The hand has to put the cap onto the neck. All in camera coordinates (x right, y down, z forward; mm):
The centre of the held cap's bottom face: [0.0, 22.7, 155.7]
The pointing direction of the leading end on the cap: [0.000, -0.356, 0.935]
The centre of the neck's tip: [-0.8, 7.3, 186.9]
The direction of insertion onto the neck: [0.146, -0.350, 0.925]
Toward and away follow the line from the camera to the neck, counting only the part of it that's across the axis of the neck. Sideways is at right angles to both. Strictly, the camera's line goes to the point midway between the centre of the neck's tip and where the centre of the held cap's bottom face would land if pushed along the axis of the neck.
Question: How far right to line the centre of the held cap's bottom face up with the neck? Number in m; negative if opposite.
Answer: -0.0065
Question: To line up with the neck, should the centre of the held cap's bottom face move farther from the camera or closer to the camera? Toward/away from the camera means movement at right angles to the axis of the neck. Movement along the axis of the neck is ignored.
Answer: Closer
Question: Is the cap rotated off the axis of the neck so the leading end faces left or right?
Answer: Left
